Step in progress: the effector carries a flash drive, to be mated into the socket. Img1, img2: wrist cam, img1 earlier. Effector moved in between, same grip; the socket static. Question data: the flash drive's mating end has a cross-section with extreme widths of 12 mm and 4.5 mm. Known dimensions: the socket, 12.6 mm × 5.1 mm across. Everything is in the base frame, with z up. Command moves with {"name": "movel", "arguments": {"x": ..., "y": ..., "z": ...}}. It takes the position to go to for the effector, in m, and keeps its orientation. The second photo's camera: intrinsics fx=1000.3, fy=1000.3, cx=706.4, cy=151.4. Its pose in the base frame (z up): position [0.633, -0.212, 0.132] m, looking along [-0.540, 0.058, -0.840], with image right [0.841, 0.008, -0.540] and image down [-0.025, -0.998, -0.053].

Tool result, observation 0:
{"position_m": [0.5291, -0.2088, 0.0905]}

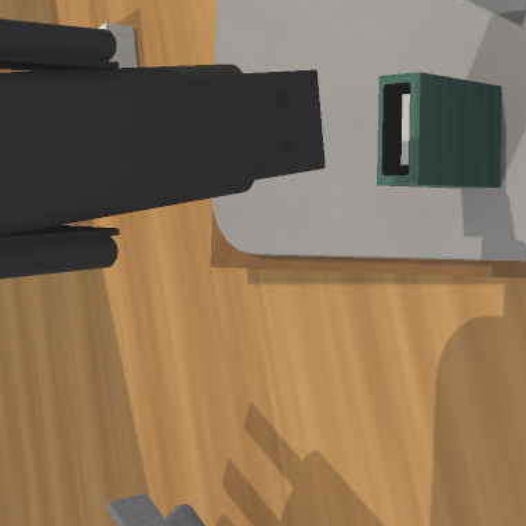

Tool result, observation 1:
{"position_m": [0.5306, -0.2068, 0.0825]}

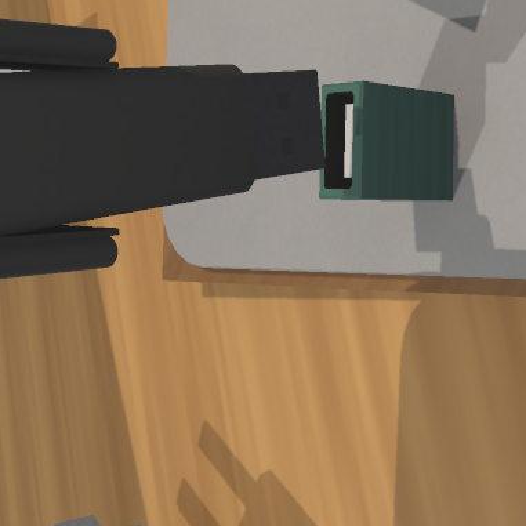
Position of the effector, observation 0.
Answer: [0.5291, -0.2088, 0.0905]
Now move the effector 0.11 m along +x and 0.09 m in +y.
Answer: {"name": "movel", "arguments": {"x": 0.6406, "y": -0.1168, "z": 0.0825}}
